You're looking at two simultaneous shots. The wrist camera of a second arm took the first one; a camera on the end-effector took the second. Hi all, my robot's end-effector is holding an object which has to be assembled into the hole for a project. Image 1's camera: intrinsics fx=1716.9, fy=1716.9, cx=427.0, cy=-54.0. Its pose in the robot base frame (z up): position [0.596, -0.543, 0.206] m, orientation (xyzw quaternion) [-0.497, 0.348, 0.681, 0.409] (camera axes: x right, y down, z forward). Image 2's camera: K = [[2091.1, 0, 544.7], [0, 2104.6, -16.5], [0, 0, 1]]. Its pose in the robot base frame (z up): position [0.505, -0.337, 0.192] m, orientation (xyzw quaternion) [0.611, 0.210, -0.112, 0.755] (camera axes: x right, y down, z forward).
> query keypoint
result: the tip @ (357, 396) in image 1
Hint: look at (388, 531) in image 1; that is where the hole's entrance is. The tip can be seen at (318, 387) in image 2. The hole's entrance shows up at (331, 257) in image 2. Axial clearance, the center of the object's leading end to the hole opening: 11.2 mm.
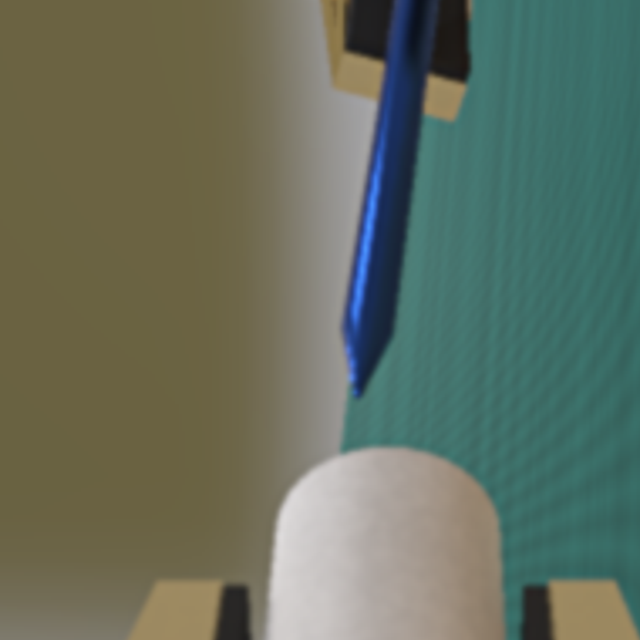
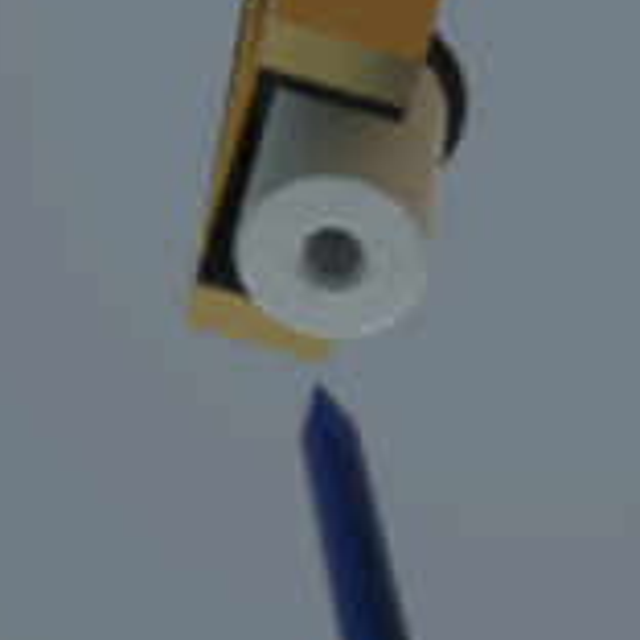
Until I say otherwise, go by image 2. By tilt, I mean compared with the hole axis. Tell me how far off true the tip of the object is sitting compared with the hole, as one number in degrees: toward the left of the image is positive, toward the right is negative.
13°
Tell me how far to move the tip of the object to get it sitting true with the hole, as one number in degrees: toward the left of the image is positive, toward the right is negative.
-13°
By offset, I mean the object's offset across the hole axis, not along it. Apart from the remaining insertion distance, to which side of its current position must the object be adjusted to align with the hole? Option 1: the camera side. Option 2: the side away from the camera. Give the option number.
1
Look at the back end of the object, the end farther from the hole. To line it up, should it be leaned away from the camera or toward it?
Away
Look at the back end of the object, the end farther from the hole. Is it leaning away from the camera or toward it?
Toward it
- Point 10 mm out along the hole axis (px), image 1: (391, 420)
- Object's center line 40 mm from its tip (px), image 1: (414, 12)
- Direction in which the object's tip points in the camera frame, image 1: [-0.09, 0.59, -0.81]
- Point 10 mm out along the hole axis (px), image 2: (315, 343)
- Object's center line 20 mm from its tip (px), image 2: (365, 597)
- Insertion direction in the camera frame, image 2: [0.01, -0.41, 0.91]
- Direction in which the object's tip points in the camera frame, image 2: [-0.22, -0.38, 0.90]
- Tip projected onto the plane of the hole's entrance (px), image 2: (336, 288)
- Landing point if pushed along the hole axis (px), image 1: (350, 519)
